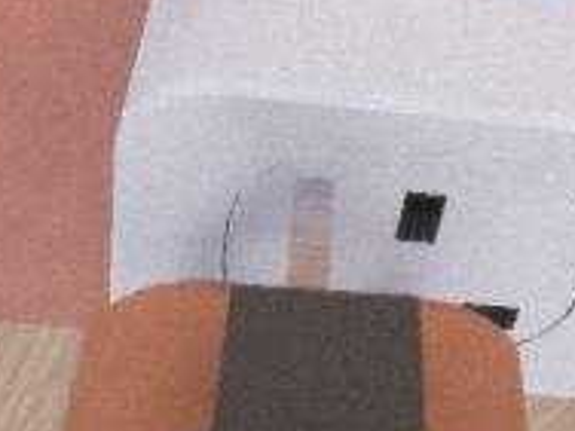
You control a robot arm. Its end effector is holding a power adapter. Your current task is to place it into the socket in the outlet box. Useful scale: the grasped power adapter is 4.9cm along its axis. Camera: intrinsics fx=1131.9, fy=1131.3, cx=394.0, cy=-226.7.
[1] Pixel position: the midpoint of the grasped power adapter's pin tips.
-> (307, 243)
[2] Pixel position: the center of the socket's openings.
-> (409, 259)
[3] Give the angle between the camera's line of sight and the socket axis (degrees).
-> 56°
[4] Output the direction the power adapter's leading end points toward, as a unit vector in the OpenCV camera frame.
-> [0.00, -0.54, 0.84]
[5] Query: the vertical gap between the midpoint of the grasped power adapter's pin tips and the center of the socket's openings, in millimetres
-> 1.4 mm
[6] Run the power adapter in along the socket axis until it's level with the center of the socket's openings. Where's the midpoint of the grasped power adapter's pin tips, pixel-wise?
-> (308, 232)
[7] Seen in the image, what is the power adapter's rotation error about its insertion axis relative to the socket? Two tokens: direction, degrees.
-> anticlockwise 2
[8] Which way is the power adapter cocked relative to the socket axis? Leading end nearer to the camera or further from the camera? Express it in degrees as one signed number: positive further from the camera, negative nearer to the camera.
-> 0
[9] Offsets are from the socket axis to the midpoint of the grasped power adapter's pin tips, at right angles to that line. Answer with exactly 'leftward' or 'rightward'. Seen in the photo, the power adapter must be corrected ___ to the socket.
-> rightward
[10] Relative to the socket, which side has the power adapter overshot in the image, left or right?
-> Left
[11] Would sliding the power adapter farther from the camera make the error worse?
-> No
